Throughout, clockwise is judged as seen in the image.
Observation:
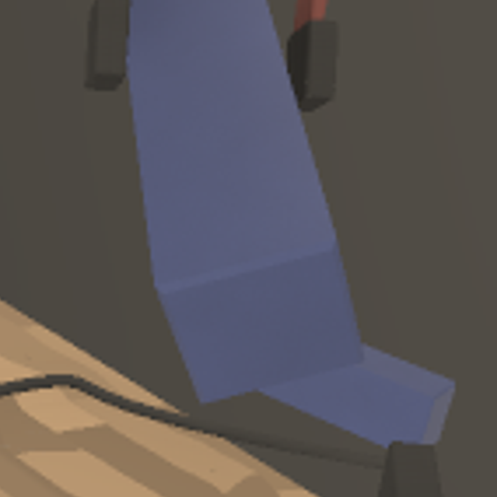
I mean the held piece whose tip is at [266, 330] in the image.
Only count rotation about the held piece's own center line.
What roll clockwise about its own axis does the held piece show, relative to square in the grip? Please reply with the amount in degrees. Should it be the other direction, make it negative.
-25

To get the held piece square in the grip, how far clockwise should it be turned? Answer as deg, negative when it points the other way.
25
